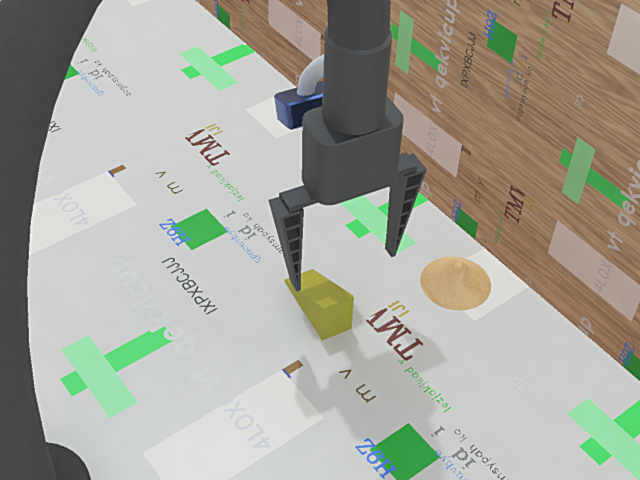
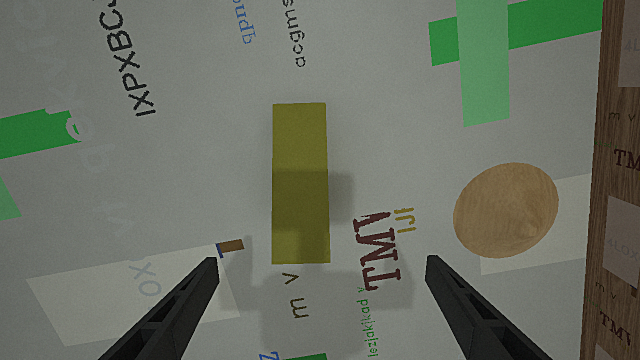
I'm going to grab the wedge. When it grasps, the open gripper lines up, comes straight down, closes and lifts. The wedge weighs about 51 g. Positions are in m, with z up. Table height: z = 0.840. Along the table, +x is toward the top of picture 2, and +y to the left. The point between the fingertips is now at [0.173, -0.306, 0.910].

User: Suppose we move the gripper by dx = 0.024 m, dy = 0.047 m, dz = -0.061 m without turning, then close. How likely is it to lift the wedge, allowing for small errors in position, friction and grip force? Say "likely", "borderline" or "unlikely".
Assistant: unlikely

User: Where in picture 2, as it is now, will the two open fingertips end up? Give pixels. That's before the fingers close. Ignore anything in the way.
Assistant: [167, 173] and [314, 172]

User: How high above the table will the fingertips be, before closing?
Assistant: 0.009 m

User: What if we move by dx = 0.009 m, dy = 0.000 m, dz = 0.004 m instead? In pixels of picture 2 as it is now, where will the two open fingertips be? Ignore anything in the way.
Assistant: [212, 255] and [432, 253]

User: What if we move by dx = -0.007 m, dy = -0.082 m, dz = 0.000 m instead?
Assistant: [414, 284] and [619, 282]

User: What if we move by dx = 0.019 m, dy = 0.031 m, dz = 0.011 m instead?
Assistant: [115, 241] and [354, 239]

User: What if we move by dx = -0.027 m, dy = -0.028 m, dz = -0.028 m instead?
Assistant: [293, 281] and [455, 280]

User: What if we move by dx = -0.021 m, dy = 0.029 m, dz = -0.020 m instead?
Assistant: [177, 282] and [349, 281]

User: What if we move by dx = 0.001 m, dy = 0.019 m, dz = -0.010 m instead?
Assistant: [181, 254] and [374, 252]

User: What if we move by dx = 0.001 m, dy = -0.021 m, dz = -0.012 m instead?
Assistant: [274, 251] and [464, 249]
